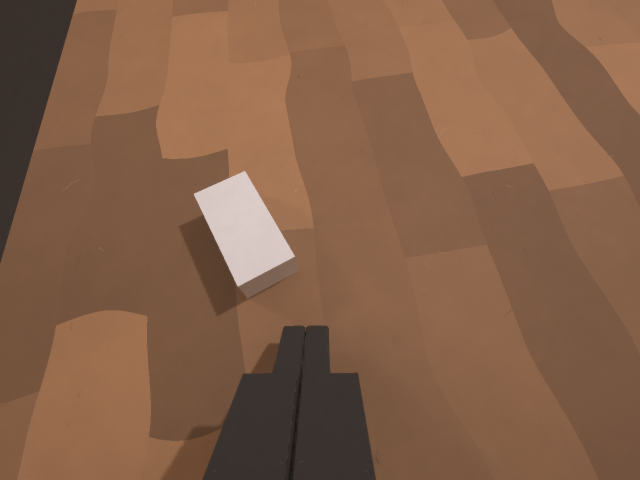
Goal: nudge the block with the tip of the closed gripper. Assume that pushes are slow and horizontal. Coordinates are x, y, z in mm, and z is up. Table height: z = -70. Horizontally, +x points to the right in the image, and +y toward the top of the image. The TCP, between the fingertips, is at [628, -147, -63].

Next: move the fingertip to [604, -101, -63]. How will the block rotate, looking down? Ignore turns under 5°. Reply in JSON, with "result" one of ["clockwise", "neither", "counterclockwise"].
{"result": "neither"}

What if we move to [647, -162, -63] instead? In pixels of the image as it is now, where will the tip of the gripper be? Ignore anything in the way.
[343, 376]
